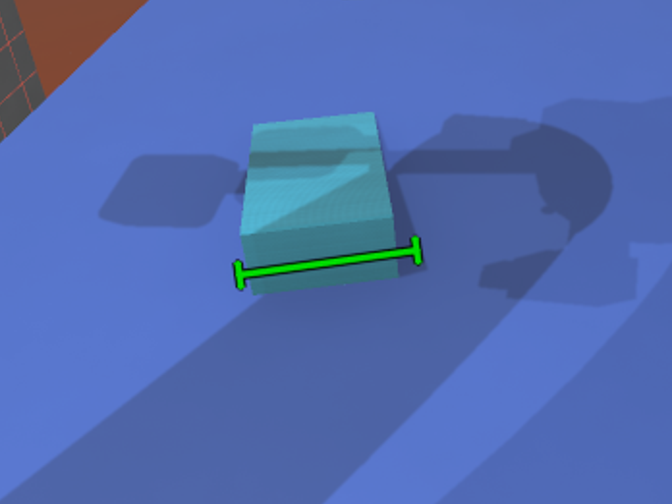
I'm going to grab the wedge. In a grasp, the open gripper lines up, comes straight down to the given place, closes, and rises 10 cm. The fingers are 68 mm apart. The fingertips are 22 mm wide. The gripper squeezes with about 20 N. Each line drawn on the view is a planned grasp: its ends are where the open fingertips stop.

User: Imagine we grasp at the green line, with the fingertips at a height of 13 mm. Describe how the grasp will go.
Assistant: It's held firmly, and lifts cleanly.
